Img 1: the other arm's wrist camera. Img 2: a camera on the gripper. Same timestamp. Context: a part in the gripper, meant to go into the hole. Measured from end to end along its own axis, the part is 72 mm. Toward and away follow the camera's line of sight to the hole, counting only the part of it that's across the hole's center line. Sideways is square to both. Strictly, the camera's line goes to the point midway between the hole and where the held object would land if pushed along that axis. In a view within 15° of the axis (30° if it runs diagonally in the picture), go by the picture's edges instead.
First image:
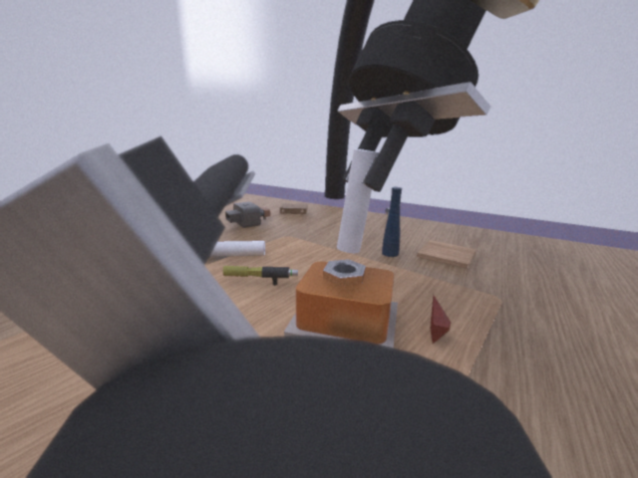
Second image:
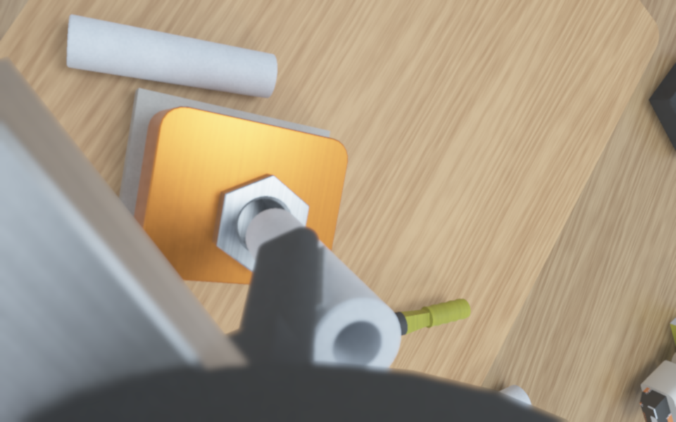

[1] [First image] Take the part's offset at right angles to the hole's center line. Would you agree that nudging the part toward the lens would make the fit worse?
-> No
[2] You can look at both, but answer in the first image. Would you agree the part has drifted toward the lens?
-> No
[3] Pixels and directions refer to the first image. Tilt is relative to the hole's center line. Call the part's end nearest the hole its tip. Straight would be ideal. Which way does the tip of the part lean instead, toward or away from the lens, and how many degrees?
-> Toward the lens, 4.7°
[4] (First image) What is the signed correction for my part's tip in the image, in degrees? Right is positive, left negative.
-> 7.1°
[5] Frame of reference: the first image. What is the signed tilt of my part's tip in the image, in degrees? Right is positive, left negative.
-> -7.1°
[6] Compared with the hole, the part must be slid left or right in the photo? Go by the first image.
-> Left
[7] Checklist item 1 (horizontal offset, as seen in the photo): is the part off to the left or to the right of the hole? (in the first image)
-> Right
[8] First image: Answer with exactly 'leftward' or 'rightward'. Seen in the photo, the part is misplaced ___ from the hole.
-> rightward
